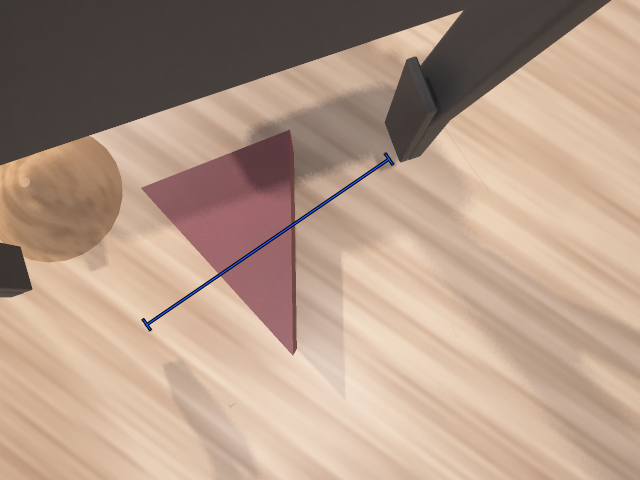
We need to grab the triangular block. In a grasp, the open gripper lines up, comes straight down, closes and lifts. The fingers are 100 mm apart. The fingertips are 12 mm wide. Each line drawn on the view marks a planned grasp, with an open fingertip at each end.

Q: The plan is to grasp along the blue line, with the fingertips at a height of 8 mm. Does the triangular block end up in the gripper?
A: Yes.
